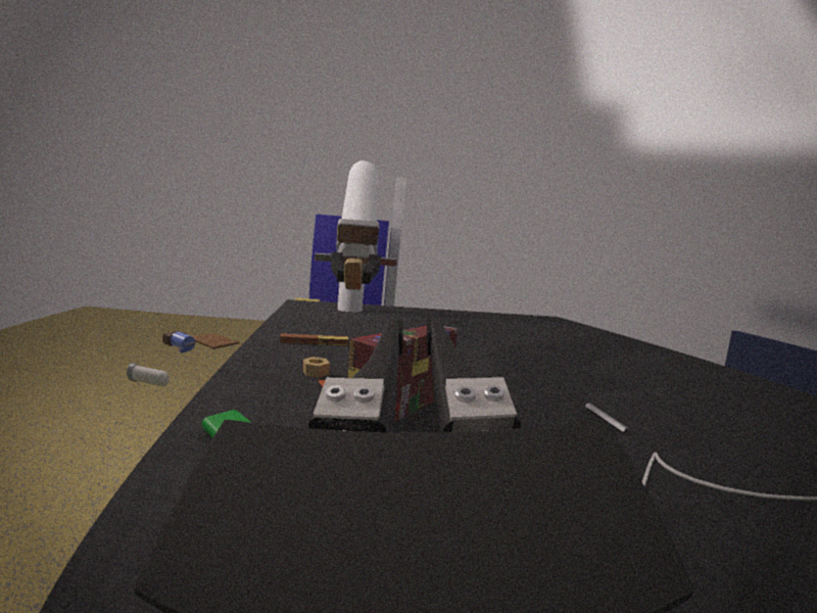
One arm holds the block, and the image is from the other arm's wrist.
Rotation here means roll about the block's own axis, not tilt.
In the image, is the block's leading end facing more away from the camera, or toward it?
Toward
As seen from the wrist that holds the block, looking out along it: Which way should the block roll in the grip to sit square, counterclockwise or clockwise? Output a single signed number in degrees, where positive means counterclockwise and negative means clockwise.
5
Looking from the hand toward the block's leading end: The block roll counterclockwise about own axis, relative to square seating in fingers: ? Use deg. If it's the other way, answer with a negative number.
-5
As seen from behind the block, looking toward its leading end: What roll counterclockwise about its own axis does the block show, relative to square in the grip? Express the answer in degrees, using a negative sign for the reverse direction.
-5
